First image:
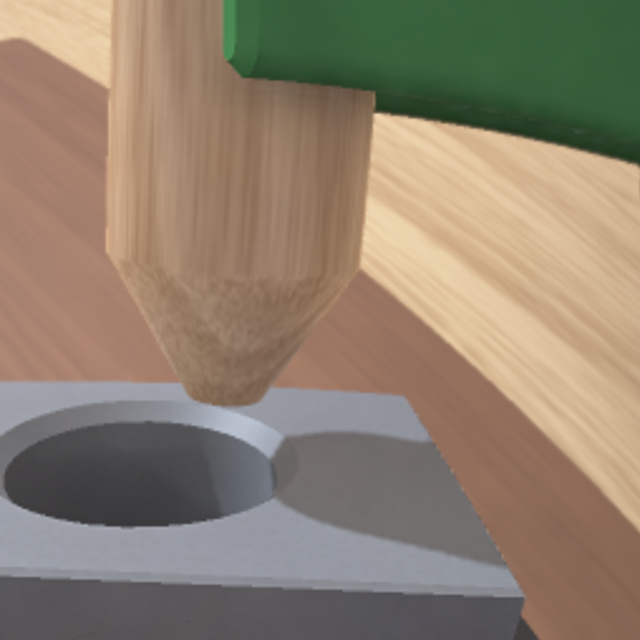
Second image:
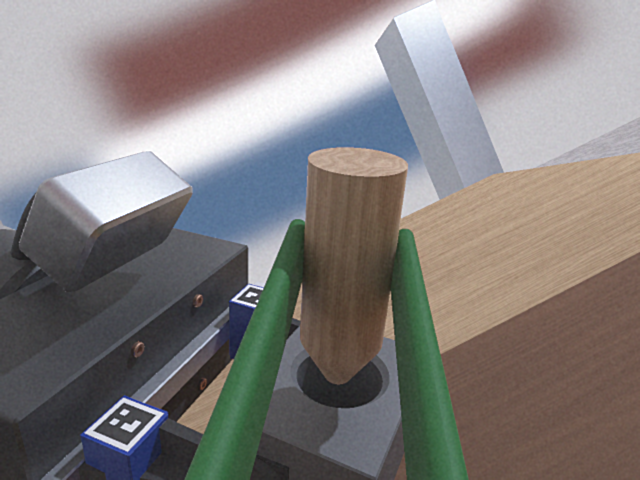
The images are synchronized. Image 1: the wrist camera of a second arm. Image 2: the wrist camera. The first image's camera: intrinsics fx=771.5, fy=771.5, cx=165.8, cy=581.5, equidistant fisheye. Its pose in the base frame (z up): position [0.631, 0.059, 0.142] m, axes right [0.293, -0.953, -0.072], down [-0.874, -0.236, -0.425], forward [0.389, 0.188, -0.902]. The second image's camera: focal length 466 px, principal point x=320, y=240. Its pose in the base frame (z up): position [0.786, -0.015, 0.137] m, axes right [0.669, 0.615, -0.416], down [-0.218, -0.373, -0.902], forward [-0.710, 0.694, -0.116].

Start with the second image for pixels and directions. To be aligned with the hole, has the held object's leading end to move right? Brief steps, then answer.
Tip at x=337, y=375, hole at x=340, y=371
Gap along the axis ≈ 5.7 mm
Pushed straight in, it lands at x=336, y=390
Its miss has a component of 2.2 px left
Scale that way ≈ 3.15 px/mm
Offset = 2.2 / 3.15 = 0.7 mm
Answer: Yes

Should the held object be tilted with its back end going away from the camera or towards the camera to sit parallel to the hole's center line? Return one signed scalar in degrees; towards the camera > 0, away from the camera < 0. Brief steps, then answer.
If it were straight, the held object would be seen about 50° from end-on
It's seen about 48° from end-on
Its back end leans 50 - 48 = 2° towards the camera, so its tip points away from the camera
Answer: -2

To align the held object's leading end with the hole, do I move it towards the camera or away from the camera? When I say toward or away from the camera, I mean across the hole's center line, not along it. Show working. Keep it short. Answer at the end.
The second image: tip at x=337, y=375, hole at x=340, y=371
The first image: tip at x=224, y=394, hole at x=140, y=451
Let g be the gap along the axis, d the offset away from the second image's camera, and s the offset to the right in the second image
s ≈ -0.7 mm
In the second image it looks -1.1 mm out along the axis: 0.77 g + 0.64 d = -1.1
In the first image it looks 8.6 mm across the axis (right is positive): -0.97 d - 0.24 s = 8.6
Solving: g = 5.8 mm, d = -8.7 mm
Answer: Away
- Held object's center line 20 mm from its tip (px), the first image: x=236, y=196
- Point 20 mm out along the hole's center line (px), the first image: x=139, y=256
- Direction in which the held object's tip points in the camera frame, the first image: [-0.03, 0.85, 0.53]
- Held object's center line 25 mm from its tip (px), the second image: x=344, y=306
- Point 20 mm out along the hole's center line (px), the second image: x=344, y=320
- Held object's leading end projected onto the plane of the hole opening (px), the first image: x=222, y=446
